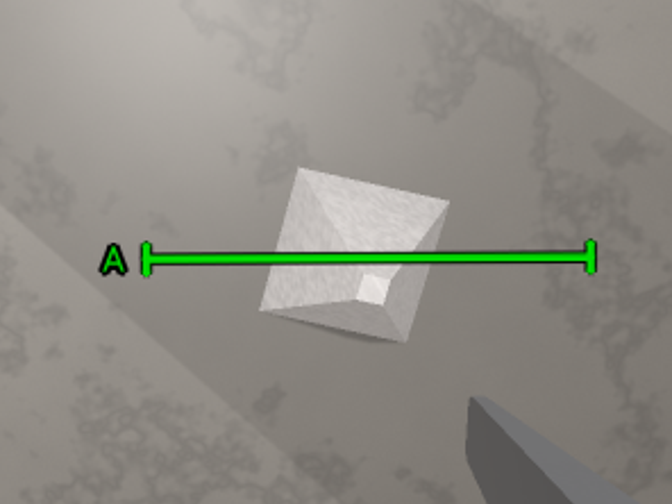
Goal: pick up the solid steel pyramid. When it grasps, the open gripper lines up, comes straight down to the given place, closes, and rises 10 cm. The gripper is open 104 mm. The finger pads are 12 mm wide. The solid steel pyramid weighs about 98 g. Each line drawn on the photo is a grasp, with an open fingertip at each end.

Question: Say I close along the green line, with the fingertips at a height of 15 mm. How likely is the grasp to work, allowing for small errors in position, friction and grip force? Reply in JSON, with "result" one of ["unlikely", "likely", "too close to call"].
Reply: {"result": "unlikely"}
